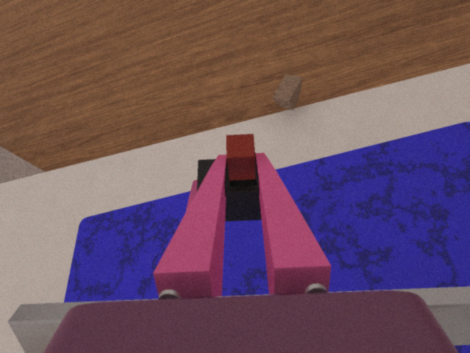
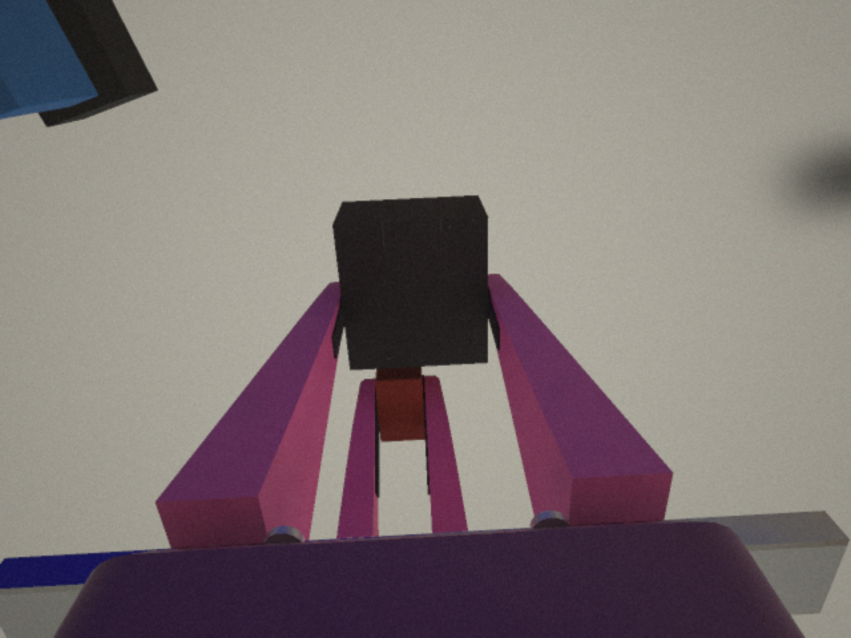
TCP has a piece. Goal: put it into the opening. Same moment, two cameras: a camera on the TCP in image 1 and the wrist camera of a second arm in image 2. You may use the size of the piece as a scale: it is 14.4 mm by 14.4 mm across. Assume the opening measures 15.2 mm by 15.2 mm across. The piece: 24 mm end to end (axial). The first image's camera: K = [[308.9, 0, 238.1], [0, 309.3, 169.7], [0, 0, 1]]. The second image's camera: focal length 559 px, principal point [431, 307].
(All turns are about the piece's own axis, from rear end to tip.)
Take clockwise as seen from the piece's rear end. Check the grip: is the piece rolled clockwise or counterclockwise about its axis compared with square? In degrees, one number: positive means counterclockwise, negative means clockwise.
0
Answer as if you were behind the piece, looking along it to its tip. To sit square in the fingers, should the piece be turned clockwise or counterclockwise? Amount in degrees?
0 degrees
